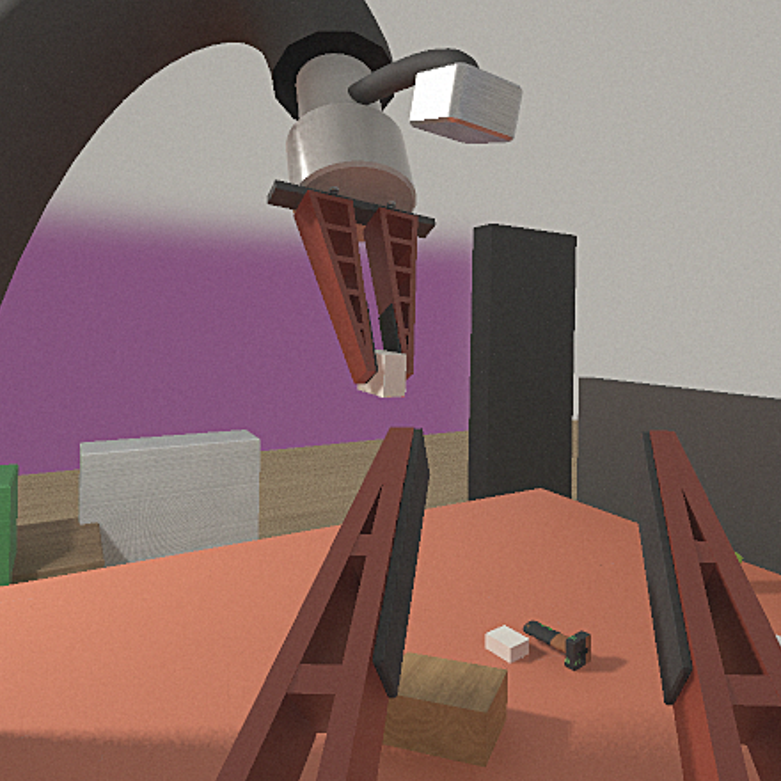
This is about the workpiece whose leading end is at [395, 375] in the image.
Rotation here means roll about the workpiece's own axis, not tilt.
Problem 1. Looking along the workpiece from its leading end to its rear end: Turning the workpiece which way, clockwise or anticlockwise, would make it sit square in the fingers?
clockwise
